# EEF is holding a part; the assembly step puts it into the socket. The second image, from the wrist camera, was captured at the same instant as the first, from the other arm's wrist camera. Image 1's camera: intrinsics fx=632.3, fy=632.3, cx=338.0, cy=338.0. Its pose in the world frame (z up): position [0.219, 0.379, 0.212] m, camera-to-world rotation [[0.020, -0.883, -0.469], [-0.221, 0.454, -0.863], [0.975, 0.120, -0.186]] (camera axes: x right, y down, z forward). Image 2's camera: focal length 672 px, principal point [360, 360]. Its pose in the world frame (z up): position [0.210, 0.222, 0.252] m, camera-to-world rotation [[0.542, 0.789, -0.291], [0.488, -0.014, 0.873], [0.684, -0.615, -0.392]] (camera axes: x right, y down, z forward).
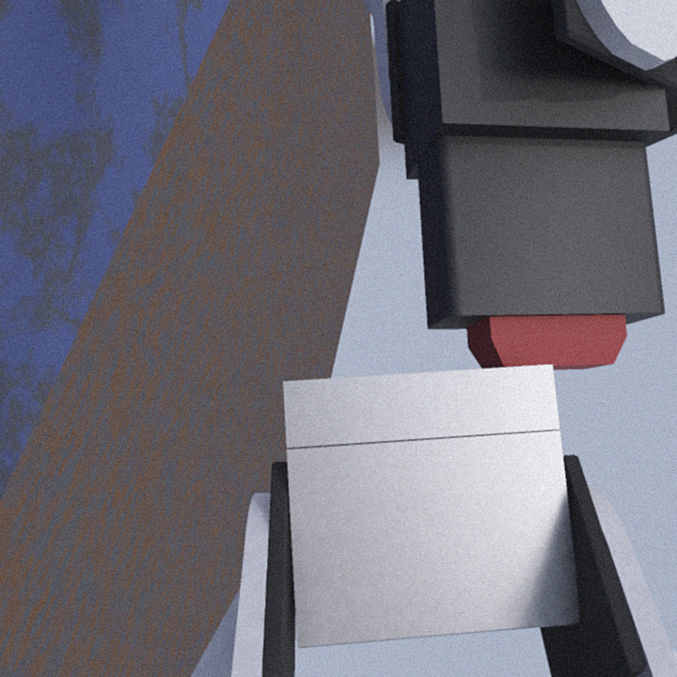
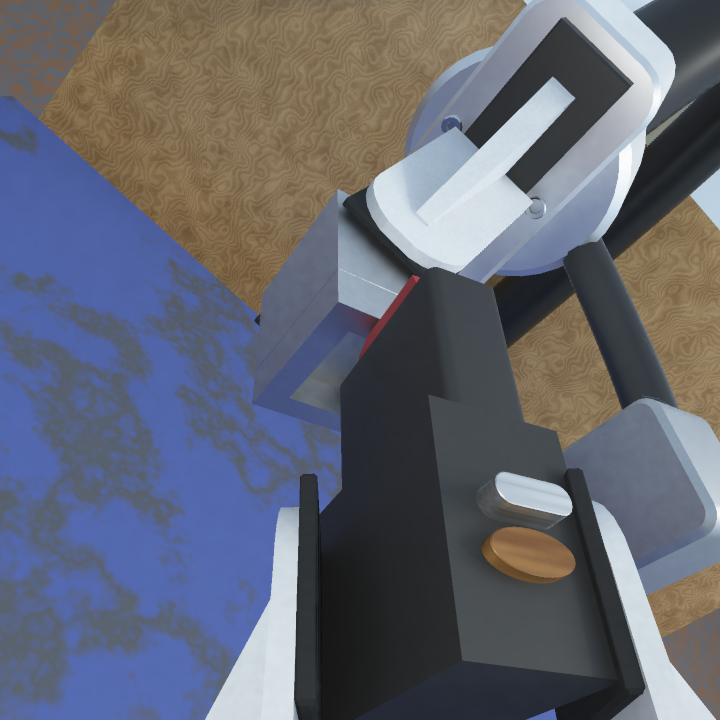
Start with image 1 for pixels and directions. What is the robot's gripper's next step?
Turn the part 5.7 degrees clockwise, as seen from its tail end. Shift the part 16.7 mm to the left and 4.6 mm nearer to the camera. Then push it straight in.
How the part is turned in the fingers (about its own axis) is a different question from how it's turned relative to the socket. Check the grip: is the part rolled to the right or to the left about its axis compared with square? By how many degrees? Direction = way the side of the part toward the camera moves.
25.3 degrees left
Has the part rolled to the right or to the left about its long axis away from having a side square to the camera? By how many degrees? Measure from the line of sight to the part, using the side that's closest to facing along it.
27.1 degrees right
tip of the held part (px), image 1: [547, 368]
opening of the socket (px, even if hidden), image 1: [405, 379]
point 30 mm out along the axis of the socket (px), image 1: [385, 140]
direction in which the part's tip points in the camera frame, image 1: [0.04, 0.99, -0.14]
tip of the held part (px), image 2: [407, 313]
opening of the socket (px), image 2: [344, 376]
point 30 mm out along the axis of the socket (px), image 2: [347, 557]
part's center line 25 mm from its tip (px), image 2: [424, 464]
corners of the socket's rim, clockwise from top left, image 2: [349, 331], [404, 353], [341, 415], [289, 398]
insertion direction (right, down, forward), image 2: [-0.02, -0.77, 0.63]
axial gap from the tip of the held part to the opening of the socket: 0.3 mm
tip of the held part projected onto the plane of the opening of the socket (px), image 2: [407, 312]
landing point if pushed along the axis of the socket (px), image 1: [547, 370]
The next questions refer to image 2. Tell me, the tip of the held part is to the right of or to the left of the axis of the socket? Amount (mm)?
9.9 mm right
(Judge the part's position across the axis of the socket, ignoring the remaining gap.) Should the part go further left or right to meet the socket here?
left
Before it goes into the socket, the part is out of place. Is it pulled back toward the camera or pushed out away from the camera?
Pulled back
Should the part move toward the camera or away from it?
away
